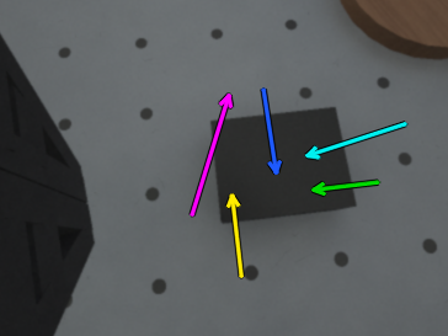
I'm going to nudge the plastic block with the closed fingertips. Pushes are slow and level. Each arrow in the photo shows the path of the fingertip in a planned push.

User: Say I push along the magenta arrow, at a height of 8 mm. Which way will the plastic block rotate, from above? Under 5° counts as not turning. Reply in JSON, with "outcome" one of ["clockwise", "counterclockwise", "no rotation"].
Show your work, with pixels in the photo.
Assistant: The push goes from [192, 214] to [228, 95].
In the photo, it goes mostly up.
The center of mass is at [277, 167].
The push's line passes left of the center of mass.
Pushing up, left of the center of mass, turns it clockwise.
Answer: {"outcome": "clockwise"}
